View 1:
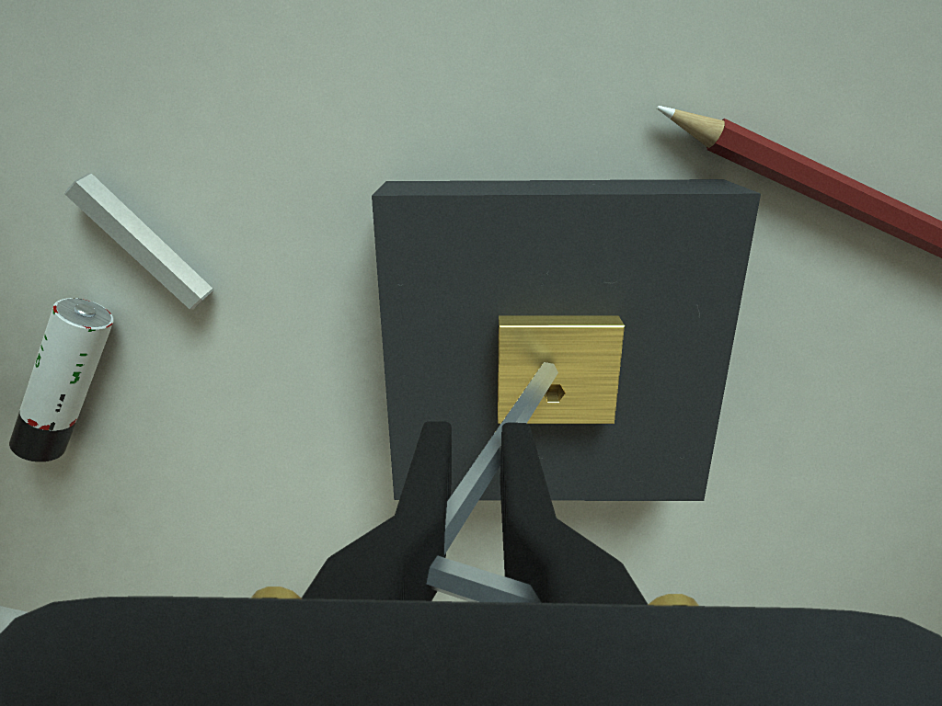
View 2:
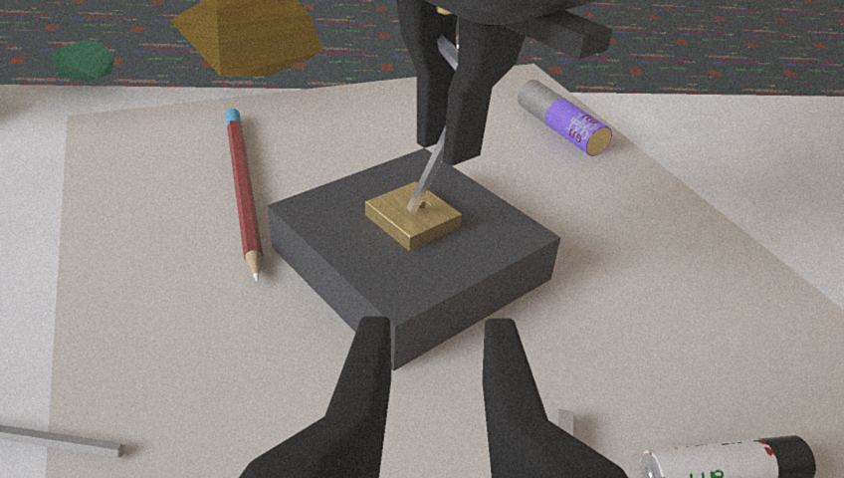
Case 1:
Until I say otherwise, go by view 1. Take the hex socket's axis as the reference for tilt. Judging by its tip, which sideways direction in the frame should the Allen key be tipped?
Left

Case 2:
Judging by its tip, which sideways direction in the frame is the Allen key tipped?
Right

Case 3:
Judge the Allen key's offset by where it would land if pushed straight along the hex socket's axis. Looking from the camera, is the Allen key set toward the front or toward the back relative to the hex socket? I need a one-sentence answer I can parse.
It is set toward the front.
